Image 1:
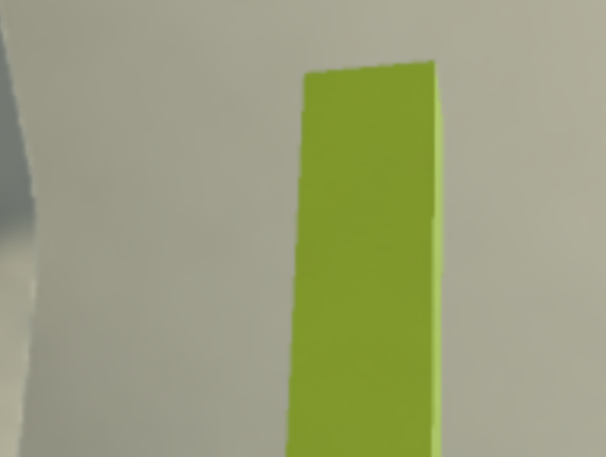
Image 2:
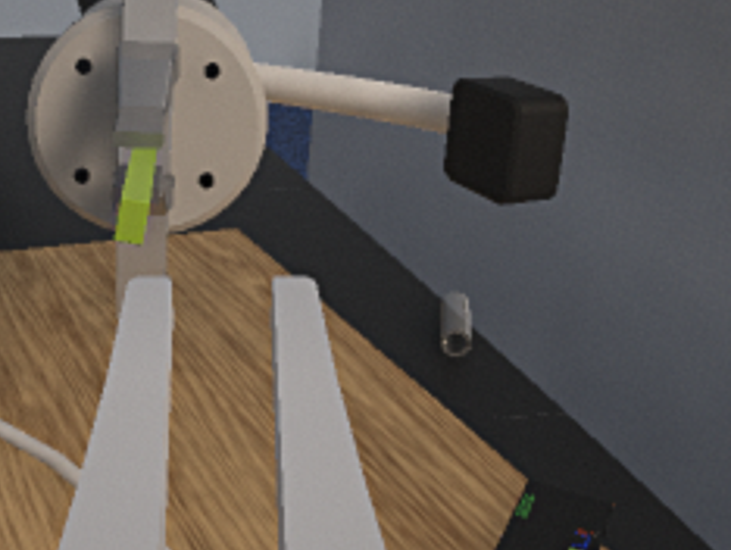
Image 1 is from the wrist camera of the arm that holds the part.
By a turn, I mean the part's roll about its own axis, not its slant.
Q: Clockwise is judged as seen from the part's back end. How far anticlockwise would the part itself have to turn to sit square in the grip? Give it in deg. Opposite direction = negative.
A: -8
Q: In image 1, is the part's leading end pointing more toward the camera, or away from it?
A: Away
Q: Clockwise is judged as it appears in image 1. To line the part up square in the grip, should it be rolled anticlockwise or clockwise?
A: Clockwise
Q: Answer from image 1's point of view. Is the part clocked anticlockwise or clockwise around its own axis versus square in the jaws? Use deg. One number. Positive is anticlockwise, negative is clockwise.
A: 8
